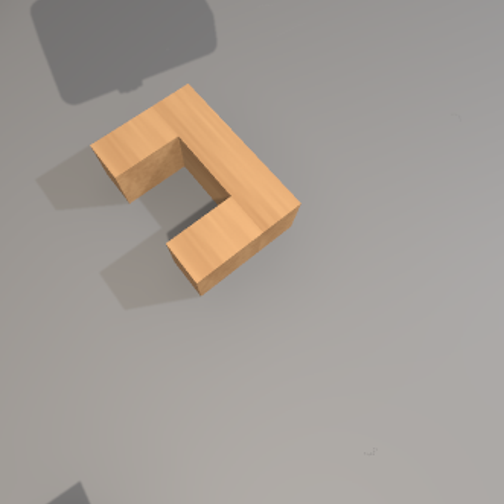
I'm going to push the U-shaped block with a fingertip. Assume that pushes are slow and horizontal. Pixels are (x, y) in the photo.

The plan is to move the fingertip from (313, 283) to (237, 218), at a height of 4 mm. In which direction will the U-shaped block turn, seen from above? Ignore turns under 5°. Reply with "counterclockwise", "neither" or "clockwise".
neither
